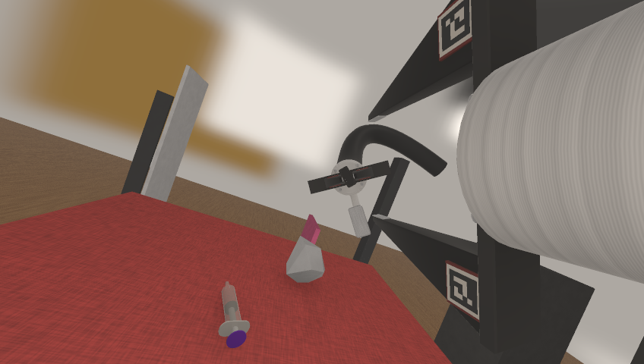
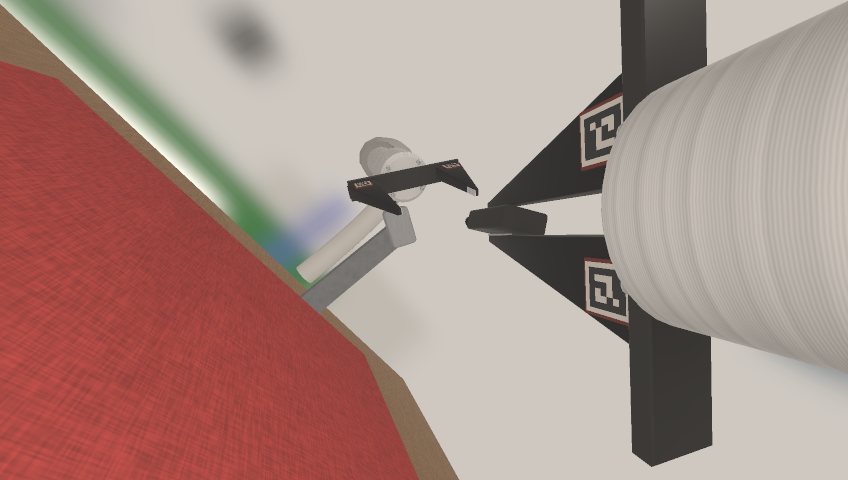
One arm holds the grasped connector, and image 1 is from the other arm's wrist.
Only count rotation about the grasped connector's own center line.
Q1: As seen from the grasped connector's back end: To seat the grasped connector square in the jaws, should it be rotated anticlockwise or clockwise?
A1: Anticlockwise
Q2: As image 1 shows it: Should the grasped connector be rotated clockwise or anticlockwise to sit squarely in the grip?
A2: Clockwise
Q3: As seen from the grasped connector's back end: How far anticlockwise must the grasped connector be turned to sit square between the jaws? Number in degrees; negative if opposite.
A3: 15
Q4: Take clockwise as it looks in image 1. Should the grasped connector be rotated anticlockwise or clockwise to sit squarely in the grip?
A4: Clockwise
